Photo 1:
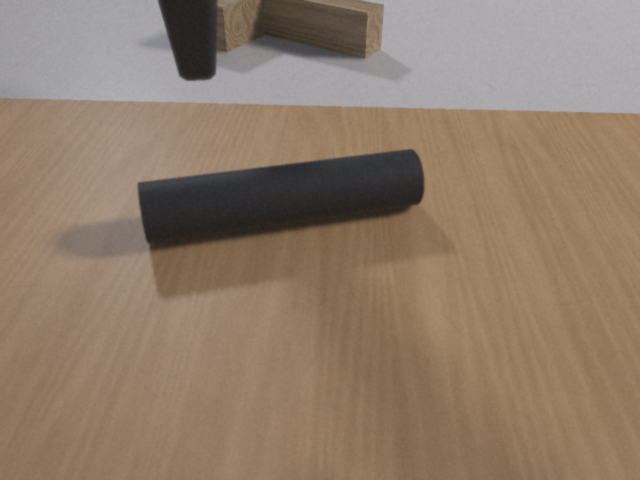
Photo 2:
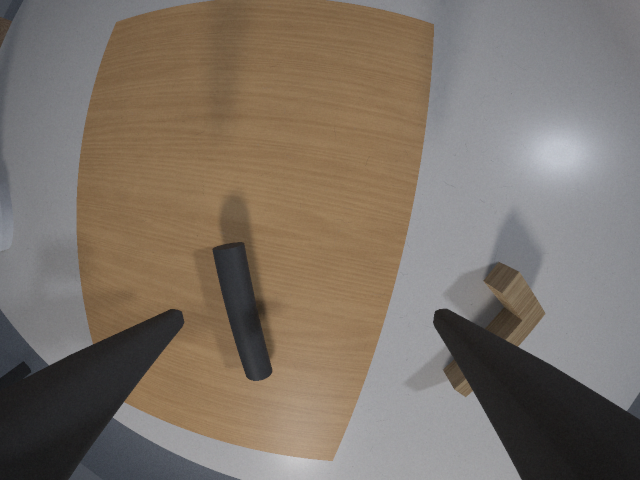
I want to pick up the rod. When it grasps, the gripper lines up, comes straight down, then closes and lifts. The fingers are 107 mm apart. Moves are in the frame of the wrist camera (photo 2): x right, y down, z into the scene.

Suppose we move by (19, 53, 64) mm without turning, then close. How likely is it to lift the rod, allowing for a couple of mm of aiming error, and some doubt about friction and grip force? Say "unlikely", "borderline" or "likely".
unlikely

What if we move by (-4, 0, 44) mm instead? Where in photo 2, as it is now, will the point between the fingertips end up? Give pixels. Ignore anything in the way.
(301, 298)

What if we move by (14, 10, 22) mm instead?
(334, 328)

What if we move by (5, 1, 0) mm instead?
(317, 325)

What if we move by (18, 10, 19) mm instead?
(344, 330)

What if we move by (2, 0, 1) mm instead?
(308, 322)

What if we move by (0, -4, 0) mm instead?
(303, 313)

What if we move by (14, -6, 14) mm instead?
(336, 300)

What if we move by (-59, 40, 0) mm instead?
(184, 392)
